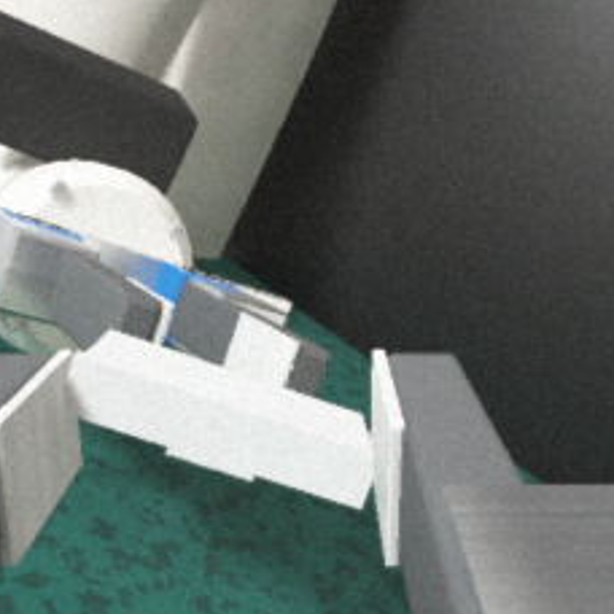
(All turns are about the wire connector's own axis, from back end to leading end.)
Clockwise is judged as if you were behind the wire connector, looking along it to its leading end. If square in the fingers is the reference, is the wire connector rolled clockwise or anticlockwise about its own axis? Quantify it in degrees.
20 degrees clockwise

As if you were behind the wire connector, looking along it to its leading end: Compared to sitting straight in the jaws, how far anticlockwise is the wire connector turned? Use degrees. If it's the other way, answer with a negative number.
-20

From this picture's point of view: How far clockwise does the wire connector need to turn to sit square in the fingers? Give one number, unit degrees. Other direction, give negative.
-20

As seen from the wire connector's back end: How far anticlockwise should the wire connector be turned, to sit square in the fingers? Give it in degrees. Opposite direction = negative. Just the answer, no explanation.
20
